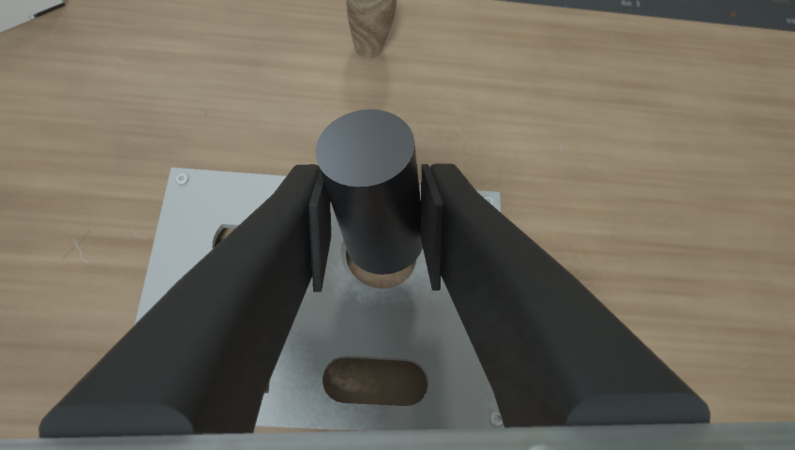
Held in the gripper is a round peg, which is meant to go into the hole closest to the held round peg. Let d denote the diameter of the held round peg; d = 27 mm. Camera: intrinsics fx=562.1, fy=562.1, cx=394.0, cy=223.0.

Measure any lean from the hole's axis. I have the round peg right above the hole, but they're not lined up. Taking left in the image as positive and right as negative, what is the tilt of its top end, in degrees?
12°
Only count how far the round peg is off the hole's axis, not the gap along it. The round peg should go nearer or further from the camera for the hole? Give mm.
Further, 3.4 mm.
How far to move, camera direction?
3.4 mm away from the camera.
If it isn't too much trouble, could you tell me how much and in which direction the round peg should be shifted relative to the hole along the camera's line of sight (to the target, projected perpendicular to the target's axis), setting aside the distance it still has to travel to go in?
3.4 mm away from the camera
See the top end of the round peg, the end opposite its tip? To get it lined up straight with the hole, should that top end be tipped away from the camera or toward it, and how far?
Toward the camera, 6 degrees.
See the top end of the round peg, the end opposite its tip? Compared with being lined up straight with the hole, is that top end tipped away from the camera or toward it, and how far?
Away from the camera, 6 degrees.
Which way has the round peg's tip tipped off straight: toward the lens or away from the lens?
Toward the lens, by 6°.
